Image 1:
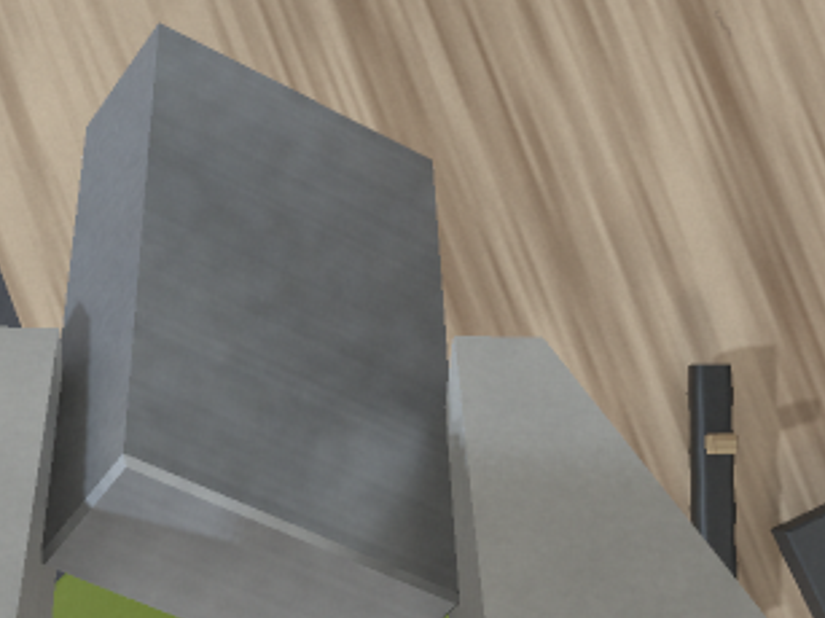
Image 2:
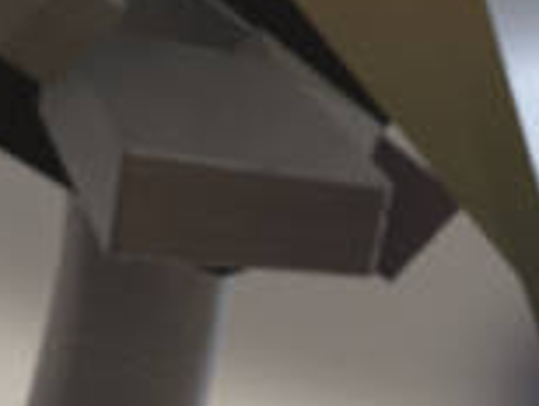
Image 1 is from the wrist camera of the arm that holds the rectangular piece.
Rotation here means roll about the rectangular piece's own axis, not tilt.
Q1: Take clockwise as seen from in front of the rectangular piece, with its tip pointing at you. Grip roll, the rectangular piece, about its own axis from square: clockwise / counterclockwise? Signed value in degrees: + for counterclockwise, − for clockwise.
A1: 31

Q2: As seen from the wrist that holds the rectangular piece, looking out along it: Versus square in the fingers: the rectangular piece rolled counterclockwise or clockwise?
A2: Clockwise

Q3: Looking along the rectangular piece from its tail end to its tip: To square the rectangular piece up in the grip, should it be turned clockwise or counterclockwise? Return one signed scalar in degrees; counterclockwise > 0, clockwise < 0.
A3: 31
